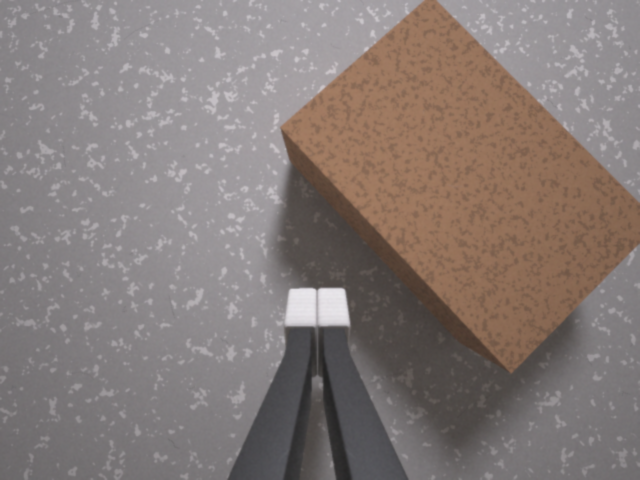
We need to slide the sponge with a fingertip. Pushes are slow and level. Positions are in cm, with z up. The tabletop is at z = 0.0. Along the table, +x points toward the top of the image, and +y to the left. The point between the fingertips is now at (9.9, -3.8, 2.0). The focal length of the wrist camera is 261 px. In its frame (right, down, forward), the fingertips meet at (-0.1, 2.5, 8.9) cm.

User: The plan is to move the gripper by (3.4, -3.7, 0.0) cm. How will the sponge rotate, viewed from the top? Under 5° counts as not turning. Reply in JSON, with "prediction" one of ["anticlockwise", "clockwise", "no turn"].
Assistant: {"prediction": "no turn"}
